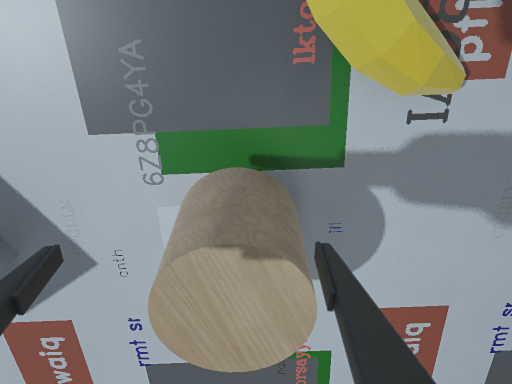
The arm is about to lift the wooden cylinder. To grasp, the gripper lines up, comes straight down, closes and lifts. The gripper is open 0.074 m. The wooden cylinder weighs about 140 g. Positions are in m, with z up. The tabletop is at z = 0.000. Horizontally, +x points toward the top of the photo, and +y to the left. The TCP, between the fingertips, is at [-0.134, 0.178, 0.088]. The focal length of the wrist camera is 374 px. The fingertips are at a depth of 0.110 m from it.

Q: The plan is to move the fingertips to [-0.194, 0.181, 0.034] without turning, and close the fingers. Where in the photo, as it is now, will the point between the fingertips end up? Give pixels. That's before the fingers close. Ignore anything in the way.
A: [209, 287]

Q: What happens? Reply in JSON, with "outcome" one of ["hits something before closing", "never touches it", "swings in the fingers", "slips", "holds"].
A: {"outcome": "hits something before closing"}
